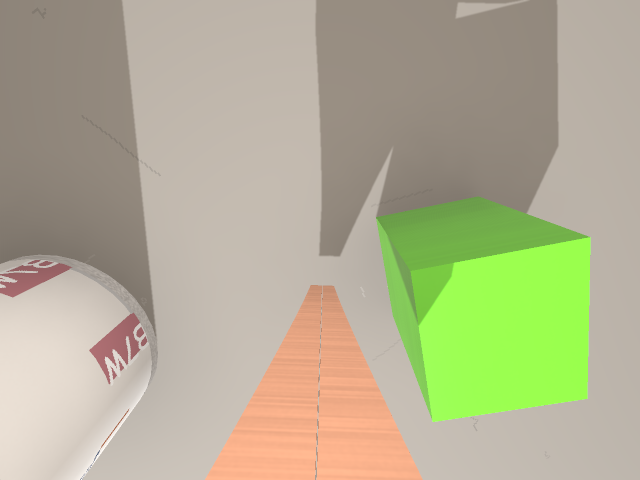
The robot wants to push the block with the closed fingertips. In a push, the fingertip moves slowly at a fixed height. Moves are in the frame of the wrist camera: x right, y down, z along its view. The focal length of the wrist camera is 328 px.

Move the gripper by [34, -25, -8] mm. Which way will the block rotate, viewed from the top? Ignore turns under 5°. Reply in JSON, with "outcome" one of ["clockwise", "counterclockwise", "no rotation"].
{"outcome": "clockwise"}

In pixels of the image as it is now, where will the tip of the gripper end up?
[434, 221]

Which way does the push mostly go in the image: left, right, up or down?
right

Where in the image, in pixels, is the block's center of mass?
[459, 289]

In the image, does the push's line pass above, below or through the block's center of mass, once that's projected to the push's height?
Above it
